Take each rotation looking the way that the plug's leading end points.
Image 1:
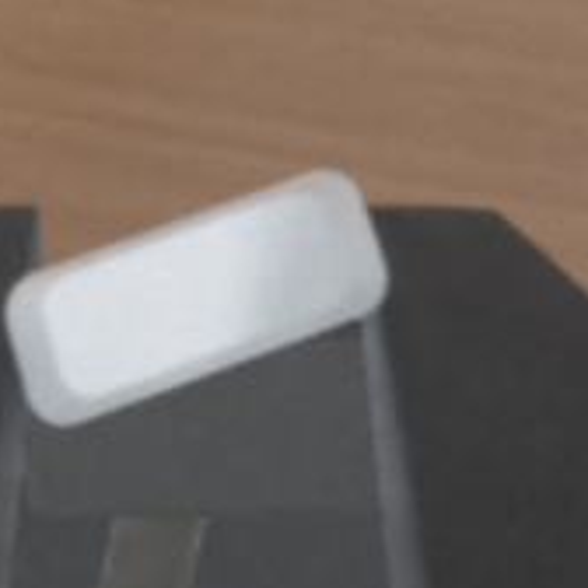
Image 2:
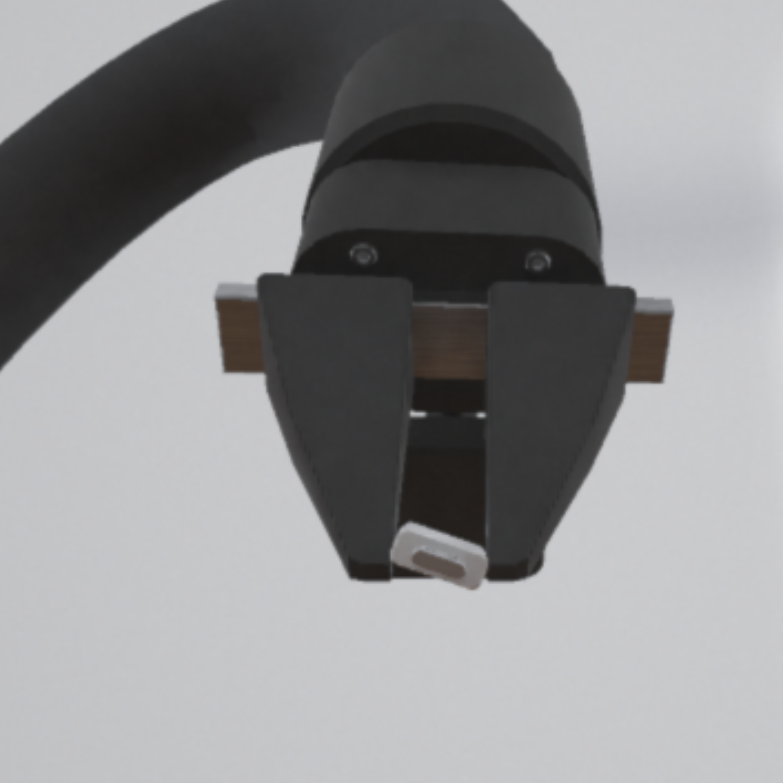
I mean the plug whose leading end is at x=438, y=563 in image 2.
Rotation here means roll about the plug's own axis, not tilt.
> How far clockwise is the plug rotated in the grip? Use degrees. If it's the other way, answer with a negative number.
-19
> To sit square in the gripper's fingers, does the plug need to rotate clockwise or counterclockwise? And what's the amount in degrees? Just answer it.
clockwise, 19°
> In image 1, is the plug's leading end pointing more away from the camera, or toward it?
away
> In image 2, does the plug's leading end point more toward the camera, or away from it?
toward
